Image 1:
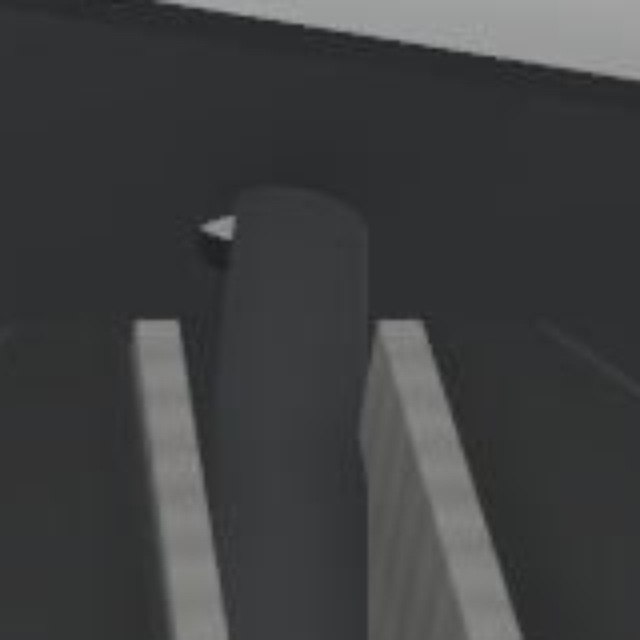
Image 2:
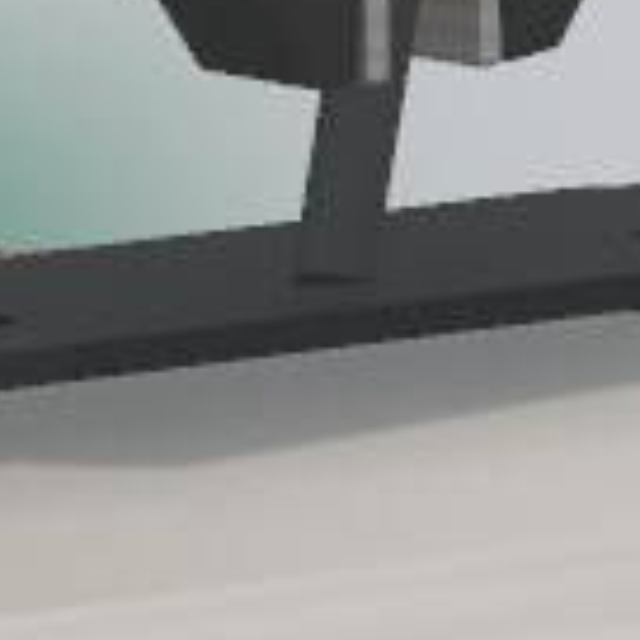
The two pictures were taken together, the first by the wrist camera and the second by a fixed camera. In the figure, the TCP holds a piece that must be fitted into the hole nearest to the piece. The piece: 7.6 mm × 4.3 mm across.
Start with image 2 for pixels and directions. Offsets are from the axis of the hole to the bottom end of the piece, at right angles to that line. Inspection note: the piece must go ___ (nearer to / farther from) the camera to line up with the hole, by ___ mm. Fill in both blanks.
Farther from, 4 mm
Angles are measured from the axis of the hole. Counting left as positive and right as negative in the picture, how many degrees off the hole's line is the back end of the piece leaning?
-11°
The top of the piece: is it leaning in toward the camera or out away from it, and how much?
Out away from the camera, 4 degrees
